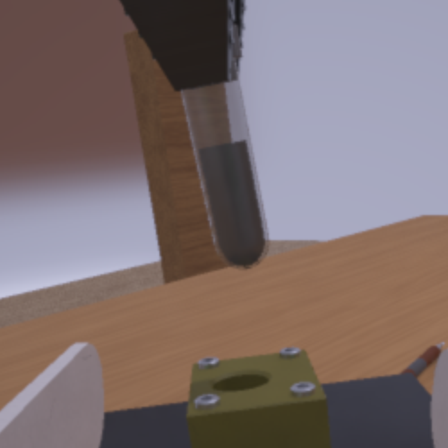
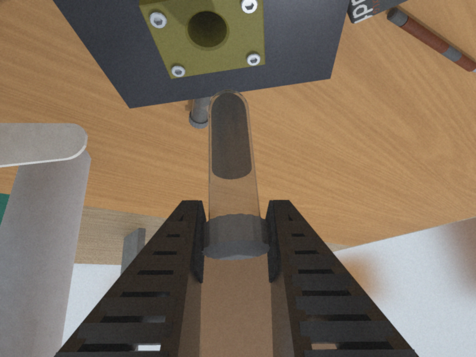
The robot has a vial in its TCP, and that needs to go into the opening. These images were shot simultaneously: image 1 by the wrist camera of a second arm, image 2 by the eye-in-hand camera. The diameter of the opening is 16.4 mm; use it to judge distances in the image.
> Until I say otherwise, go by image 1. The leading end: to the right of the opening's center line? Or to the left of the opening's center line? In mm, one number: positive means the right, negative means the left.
6.0
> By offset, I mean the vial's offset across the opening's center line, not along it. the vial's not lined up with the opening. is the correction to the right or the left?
to the left
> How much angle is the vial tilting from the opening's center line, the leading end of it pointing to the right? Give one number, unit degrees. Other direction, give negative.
5
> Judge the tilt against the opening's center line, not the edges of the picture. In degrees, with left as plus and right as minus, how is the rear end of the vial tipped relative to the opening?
+5°
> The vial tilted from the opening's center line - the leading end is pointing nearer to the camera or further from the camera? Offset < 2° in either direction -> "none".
none
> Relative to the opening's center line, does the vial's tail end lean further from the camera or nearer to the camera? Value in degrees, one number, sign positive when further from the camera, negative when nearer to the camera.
-1
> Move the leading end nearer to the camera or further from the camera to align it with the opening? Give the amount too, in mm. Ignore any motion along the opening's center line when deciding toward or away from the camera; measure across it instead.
Nearer, 5.6 mm
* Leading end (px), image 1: (247, 268)
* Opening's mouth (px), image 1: (240, 380)
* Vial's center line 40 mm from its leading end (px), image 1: (216, 117)
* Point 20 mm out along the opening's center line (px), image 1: (231, 312)
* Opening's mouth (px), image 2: (207, 32)
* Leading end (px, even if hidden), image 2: (227, 96)
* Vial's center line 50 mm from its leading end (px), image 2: (234, 216)
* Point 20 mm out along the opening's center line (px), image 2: (209, 66)
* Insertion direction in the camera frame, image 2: [-0.09, -0.89, 0.44]
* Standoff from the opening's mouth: 30.9 mm
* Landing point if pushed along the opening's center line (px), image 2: (222, 42)
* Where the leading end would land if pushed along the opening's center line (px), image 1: (260, 371)
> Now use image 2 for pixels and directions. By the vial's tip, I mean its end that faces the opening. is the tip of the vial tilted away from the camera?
yes
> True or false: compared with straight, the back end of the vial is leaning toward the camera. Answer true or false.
true
